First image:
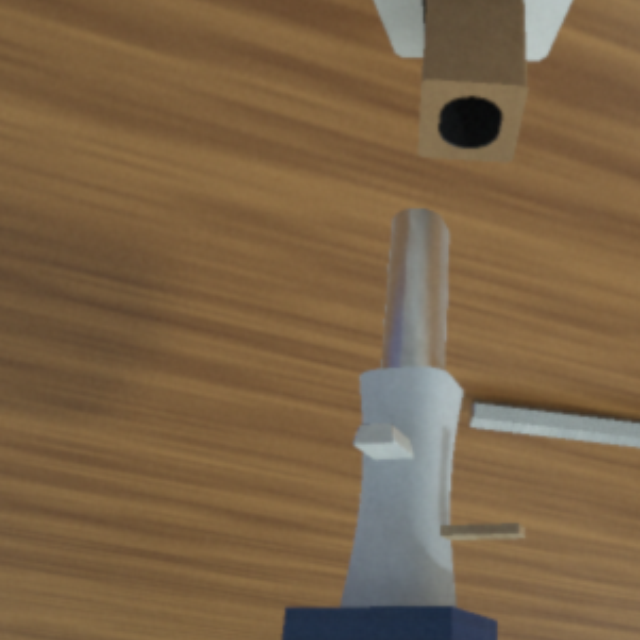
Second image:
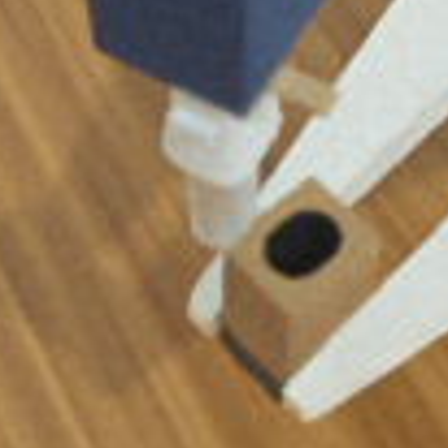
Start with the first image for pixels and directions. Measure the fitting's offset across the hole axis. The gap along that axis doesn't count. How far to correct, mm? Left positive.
-4.4 mm

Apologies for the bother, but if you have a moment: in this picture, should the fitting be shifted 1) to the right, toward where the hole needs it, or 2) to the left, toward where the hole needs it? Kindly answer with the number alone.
1

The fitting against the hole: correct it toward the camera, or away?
toward the camera

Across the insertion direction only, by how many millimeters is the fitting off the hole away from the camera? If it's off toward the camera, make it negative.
+6.2 mm

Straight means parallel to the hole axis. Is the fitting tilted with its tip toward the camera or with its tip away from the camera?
It's tilted 2° with its tip toward the camera.

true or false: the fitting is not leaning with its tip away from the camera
true

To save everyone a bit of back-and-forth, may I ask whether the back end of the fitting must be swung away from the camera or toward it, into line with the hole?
Toward

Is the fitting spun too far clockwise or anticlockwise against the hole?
anticlockwise

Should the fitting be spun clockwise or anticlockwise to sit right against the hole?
clockwise
